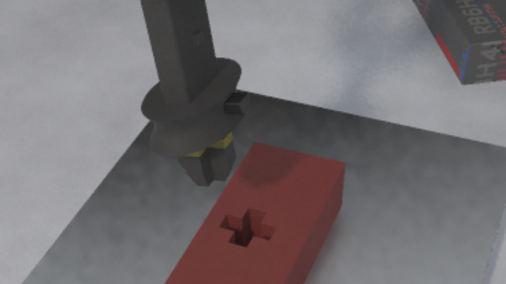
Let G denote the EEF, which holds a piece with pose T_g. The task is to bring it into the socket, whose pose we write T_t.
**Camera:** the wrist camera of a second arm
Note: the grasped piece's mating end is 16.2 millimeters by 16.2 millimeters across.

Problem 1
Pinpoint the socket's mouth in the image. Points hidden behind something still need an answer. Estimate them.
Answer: (247, 227)

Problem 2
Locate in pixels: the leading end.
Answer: (210, 176)

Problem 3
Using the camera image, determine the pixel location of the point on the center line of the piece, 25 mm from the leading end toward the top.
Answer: (194, 97)

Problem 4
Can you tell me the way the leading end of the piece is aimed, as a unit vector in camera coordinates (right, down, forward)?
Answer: [0.16, 0.75, 0.64]

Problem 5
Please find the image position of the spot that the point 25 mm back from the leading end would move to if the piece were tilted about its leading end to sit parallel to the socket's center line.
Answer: (206, 104)

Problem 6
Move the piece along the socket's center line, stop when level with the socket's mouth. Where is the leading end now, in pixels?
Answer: (214, 235)

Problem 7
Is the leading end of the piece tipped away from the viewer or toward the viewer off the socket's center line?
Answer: Toward

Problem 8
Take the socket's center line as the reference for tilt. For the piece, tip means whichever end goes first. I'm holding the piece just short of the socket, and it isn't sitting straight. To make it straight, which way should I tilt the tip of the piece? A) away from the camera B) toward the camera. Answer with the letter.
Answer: A

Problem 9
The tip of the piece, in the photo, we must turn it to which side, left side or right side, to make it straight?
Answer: left

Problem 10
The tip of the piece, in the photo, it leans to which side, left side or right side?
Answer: right

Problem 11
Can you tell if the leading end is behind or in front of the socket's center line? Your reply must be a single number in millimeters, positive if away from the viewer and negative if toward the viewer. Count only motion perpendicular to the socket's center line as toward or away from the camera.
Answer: -3.1

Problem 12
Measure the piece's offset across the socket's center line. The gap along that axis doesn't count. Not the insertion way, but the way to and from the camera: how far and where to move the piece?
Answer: 3.1 mm farther from the camera
